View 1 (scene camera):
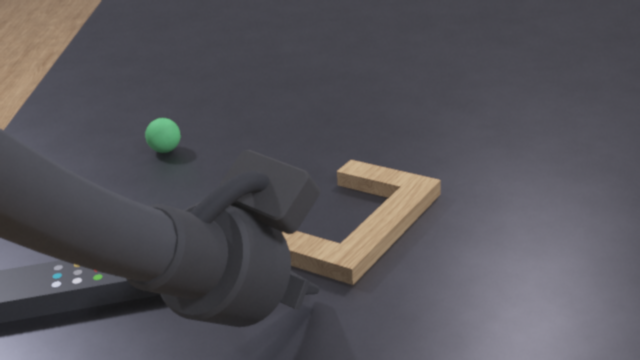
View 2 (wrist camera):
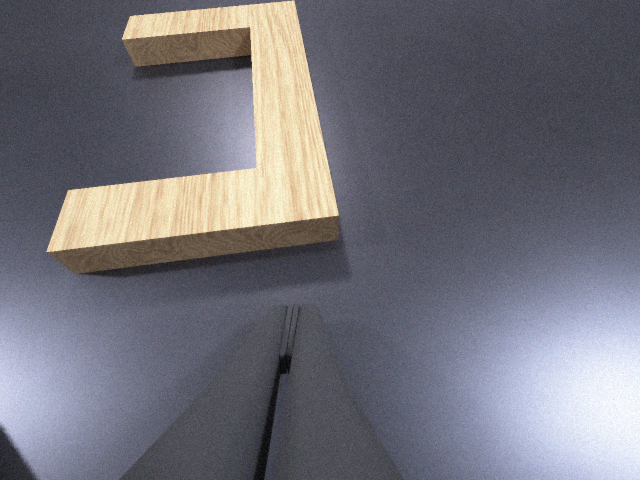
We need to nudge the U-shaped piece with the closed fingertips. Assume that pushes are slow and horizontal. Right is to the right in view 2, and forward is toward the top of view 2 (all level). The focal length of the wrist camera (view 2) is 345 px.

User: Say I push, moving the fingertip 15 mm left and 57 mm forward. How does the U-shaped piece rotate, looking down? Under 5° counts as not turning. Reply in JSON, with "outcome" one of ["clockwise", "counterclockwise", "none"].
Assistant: {"outcome": "none"}

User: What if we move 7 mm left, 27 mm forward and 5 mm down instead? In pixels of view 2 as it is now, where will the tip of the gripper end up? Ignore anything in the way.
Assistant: (278, 244)

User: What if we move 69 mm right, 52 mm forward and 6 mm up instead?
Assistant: (486, 167)

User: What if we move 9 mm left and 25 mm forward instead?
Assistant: (272, 242)

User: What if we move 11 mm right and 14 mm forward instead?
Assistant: (328, 270)

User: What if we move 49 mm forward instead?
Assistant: (299, 189)
